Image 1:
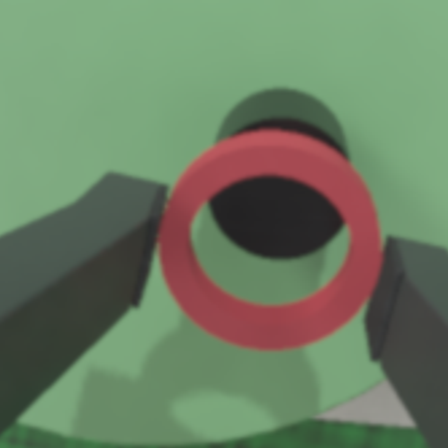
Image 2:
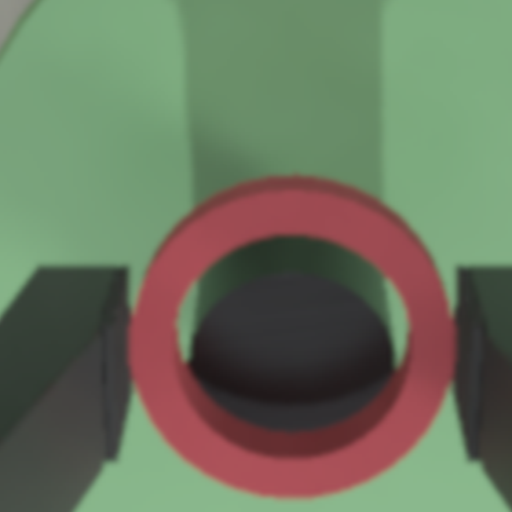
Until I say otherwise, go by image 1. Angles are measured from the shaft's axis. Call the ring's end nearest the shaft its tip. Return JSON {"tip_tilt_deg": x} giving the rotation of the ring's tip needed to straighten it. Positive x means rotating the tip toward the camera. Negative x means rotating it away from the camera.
{"tip_tilt_deg": -4}
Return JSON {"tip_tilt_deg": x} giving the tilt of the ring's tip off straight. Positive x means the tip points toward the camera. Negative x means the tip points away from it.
{"tip_tilt_deg": 4}
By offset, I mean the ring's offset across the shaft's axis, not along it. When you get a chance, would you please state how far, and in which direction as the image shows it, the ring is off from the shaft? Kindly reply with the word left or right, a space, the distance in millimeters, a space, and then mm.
left 1.3 mm
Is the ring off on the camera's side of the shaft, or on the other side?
the other side
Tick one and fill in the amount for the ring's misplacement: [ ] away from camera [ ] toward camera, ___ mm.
Away from camera, 5.7 mm
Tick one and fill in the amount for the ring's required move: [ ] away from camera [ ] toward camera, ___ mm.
Toward camera, 5.7 mm
